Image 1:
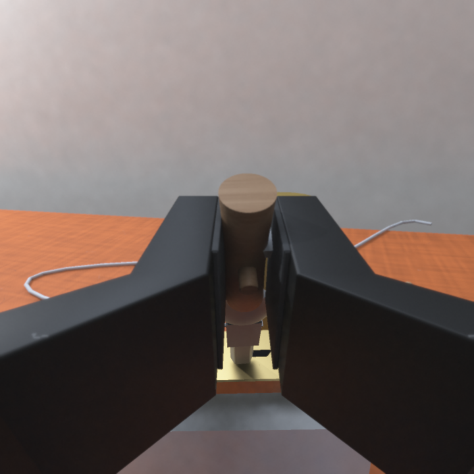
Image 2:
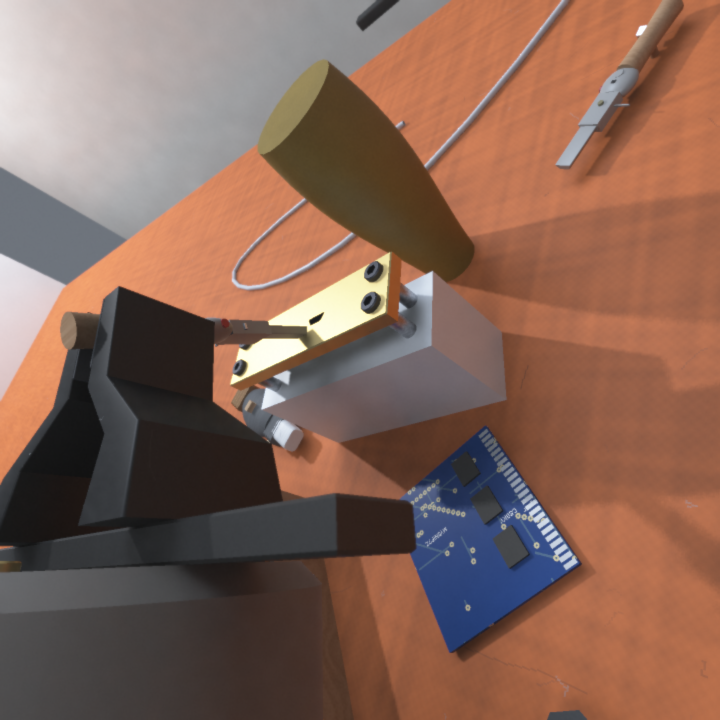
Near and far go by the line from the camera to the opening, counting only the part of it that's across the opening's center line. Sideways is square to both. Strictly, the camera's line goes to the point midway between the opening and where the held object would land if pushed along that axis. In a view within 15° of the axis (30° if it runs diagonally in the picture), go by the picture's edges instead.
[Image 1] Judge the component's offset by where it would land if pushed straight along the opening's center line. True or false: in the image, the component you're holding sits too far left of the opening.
True
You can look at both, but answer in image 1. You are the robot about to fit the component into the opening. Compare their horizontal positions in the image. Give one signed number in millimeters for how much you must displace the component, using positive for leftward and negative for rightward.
-5.5 mm
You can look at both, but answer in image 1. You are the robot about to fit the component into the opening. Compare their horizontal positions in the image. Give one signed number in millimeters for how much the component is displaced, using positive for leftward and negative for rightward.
+5.5 mm
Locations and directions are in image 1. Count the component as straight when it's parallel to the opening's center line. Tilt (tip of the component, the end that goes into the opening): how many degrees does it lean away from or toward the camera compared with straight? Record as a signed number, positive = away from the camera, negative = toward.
29°
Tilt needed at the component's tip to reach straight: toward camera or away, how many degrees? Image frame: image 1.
Toward, 29°
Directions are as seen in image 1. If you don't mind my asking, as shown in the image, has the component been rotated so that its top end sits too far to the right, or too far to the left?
Its top end sits 3° too far to the right.
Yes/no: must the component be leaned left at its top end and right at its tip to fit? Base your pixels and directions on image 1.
yes
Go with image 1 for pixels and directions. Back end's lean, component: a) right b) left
a
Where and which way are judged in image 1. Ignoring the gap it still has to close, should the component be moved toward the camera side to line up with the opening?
No
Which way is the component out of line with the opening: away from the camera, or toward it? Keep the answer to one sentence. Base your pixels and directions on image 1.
It is out of line toward the camera.
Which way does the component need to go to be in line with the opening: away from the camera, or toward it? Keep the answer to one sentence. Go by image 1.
It needs to go away from the camera.
